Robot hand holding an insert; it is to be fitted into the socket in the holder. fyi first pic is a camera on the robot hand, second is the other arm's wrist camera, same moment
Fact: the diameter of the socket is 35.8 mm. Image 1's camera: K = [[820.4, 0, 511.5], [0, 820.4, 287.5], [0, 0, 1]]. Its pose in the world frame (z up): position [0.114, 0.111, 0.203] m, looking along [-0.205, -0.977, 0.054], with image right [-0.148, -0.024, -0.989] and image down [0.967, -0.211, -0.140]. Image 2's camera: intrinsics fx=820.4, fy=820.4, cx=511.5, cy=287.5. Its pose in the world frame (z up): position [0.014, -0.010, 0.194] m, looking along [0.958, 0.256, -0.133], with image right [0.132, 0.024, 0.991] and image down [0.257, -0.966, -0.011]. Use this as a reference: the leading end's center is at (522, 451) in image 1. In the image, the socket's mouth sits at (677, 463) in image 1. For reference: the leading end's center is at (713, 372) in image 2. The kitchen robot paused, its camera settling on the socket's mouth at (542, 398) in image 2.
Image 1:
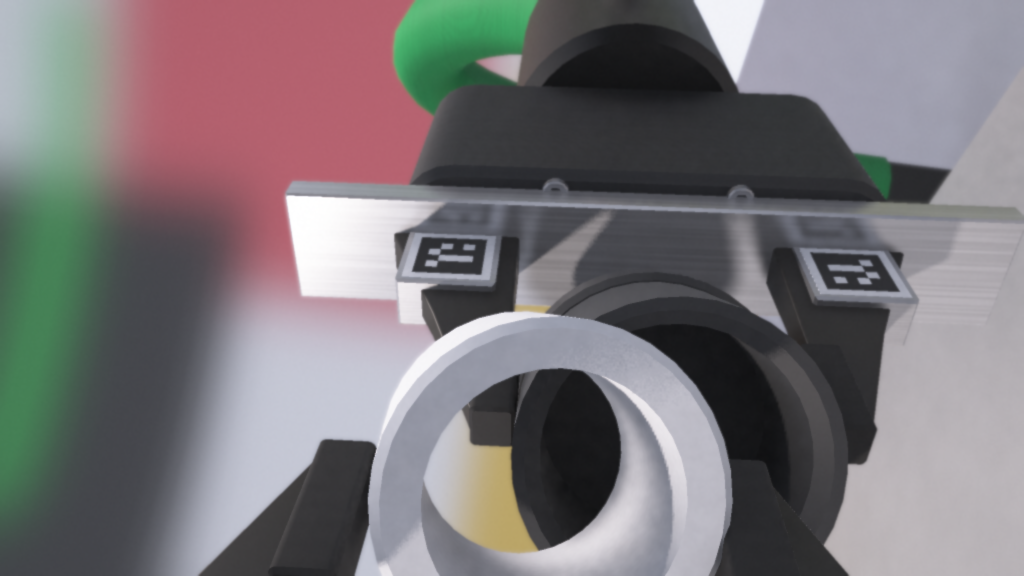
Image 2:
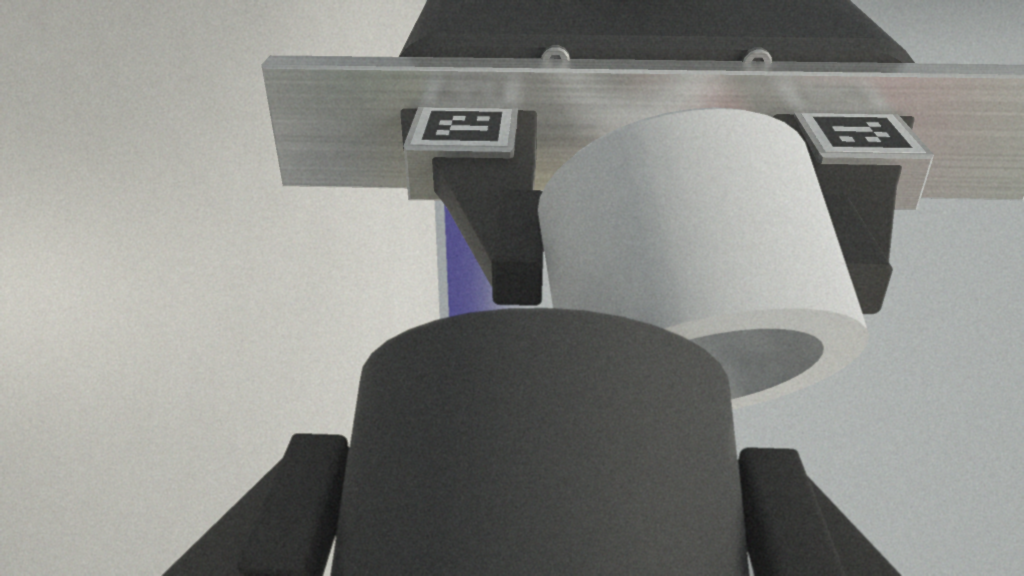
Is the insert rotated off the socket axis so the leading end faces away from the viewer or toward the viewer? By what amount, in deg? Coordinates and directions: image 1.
away, 3°
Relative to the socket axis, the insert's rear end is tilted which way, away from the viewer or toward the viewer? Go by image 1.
toward
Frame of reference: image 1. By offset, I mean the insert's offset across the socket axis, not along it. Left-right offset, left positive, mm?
19.0 mm
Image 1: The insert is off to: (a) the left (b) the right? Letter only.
a
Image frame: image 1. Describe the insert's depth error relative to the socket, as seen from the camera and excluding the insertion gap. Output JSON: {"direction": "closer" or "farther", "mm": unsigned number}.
{"direction": "closer", "mm": 6.5}
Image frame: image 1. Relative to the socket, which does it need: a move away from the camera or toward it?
away
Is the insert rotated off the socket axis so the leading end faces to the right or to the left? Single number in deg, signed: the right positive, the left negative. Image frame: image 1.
-10
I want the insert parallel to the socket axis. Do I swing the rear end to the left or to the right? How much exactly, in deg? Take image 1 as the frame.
left, 10°
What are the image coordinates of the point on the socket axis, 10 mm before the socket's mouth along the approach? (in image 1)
(691, 487)
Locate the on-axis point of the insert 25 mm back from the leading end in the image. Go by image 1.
(554, 500)
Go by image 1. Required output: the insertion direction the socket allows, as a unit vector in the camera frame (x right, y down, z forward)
[0.05, -0.07, 1.00]
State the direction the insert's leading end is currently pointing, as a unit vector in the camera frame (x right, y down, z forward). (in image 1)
[-0.11, 0.01, 0.99]
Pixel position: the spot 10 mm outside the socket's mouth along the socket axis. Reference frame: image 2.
(544, 324)
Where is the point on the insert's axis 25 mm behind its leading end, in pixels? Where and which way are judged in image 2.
(670, 195)
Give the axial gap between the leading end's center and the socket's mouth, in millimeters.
3.3 mm
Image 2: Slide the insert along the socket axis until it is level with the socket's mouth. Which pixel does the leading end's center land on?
(715, 398)
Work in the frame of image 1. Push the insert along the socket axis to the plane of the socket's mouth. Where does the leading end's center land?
(523, 444)
